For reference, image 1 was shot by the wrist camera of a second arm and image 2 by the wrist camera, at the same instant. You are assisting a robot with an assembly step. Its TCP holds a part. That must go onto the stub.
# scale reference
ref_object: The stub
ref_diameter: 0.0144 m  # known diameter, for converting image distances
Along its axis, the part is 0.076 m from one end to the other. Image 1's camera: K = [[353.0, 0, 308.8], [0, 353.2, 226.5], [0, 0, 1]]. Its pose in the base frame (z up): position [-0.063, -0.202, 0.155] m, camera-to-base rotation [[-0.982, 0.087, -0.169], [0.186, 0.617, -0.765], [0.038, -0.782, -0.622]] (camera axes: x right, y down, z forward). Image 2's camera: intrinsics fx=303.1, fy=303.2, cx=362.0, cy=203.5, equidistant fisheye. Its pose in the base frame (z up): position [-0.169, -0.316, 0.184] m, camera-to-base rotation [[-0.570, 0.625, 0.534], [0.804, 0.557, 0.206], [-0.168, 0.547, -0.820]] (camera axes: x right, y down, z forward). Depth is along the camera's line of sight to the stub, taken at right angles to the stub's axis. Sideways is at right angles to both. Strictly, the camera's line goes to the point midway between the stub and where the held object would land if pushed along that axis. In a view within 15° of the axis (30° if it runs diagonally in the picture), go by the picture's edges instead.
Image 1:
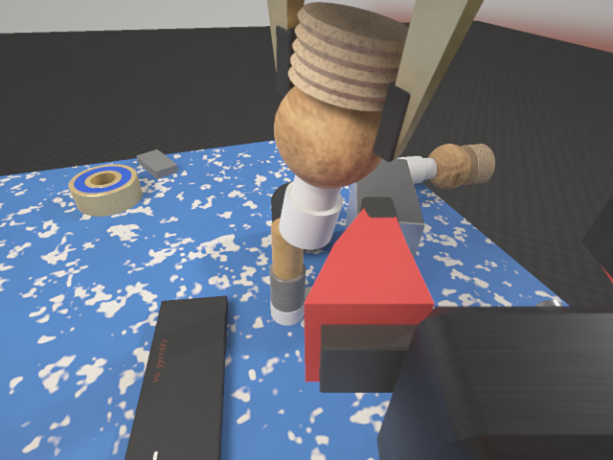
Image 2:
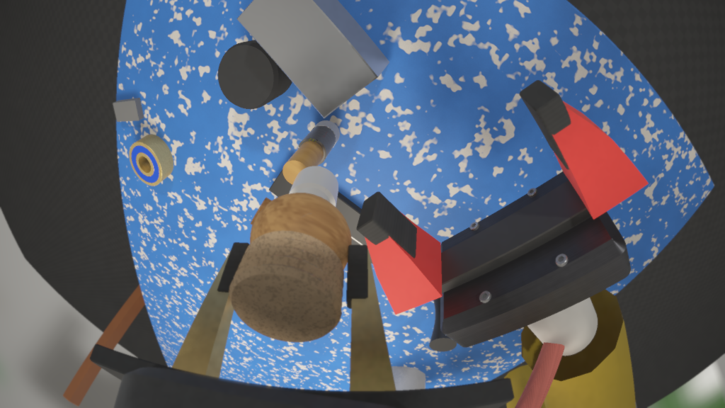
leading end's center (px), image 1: [305, 230]
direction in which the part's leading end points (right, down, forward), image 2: [0.00, -0.51, 0.86]
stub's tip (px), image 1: [287, 226]
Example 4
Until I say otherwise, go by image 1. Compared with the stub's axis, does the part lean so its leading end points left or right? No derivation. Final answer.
left
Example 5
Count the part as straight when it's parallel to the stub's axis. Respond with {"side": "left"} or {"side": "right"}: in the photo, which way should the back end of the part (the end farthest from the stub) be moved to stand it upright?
{"side": "left"}
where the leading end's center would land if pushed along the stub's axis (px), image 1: [304, 243]
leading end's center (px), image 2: [316, 186]
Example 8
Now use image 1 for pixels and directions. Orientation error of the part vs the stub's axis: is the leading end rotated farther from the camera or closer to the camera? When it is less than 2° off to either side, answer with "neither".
farther
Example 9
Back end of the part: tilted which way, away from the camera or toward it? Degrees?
Toward the camera, 5°
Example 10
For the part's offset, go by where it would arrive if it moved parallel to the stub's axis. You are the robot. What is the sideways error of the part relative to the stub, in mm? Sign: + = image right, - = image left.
+7 mm
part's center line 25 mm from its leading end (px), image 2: [308, 214]
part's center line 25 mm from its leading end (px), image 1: [318, 179]
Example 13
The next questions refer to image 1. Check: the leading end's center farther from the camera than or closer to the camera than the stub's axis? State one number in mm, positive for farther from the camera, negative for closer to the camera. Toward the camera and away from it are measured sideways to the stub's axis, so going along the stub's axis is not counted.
-11
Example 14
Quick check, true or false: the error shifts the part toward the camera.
True
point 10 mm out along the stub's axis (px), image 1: [287, 207]
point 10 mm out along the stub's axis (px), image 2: [288, 183]
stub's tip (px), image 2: [295, 173]
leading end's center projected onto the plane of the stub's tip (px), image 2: [320, 179]
